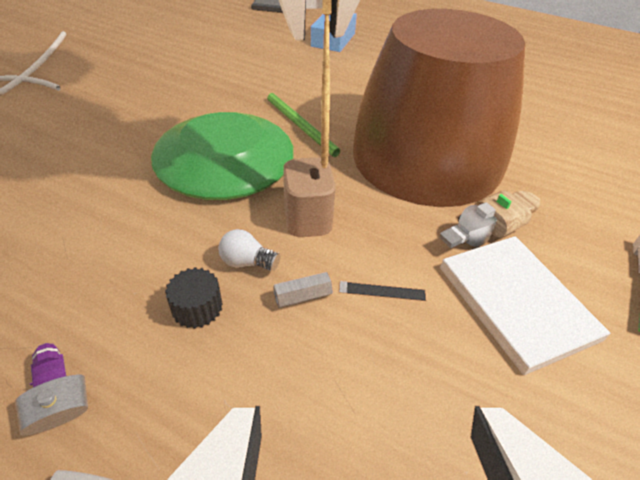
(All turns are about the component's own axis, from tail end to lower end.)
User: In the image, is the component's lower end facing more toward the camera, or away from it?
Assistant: Away
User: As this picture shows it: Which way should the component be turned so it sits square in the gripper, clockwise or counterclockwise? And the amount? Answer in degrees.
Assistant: 19° counterclockwise
